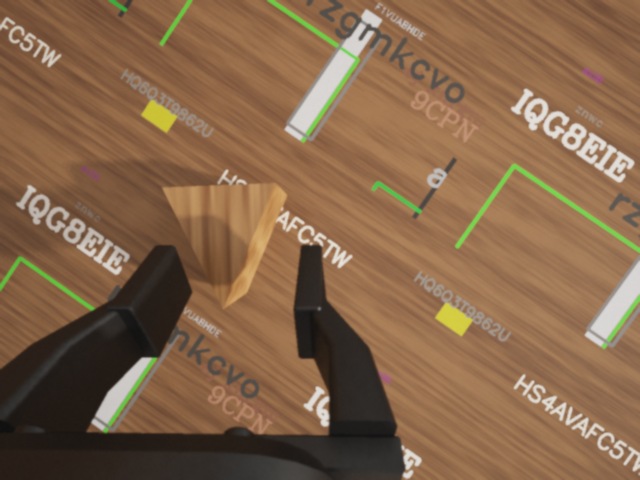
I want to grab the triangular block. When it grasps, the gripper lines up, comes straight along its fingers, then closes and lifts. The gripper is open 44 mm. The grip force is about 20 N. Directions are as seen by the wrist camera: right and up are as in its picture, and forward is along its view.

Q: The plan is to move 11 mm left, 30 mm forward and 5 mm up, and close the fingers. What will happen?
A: It's held firmly, and lifts cleanly.
